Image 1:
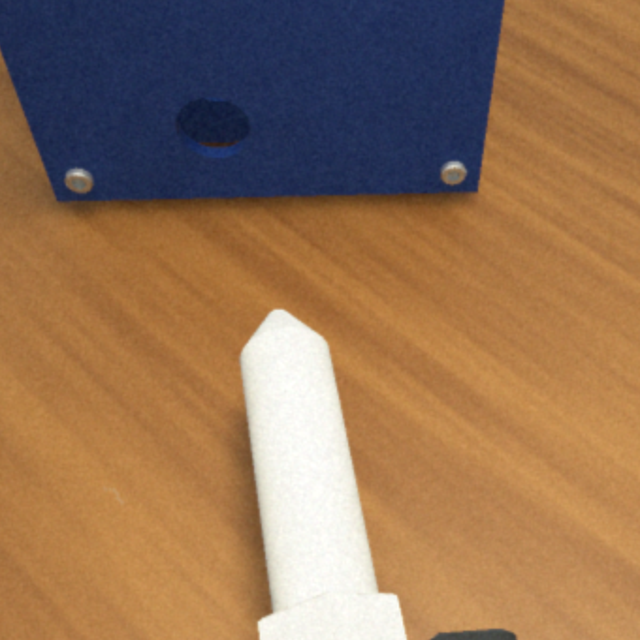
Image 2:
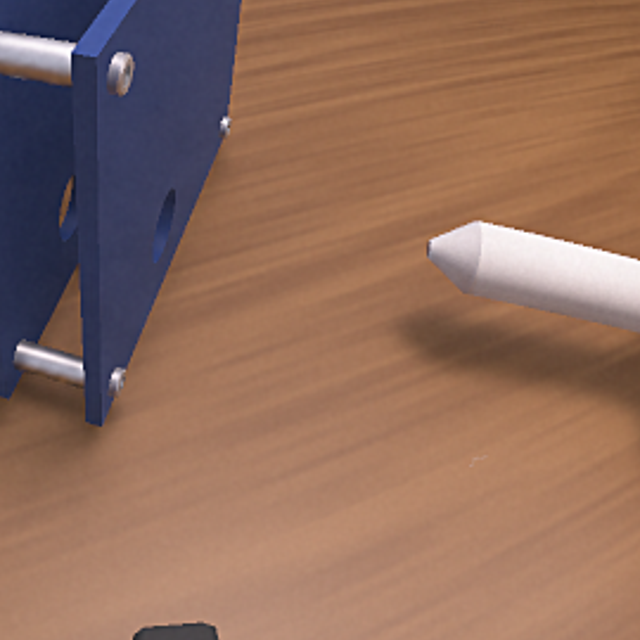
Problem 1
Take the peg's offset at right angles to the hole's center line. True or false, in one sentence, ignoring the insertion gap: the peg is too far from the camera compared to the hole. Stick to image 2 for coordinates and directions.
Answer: True, it is too far from the camera.
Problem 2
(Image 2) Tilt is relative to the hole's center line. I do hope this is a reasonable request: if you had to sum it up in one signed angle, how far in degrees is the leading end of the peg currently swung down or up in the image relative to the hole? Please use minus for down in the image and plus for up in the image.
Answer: -5°
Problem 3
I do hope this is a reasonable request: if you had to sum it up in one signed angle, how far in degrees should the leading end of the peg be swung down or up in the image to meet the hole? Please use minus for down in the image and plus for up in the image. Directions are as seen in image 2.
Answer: +5°
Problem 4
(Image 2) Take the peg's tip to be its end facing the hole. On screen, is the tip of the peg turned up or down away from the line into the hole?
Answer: down
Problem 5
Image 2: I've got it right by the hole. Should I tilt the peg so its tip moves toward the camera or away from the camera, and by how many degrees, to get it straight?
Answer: Tip away from the camera, 5°
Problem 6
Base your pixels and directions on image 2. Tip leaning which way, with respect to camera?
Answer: Toward the camera.
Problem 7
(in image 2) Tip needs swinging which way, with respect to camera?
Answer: Away from the camera.
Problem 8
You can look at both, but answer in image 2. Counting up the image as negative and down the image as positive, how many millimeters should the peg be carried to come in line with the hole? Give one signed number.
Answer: +8 mm
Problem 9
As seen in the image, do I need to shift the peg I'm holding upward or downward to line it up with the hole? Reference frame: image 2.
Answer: downward
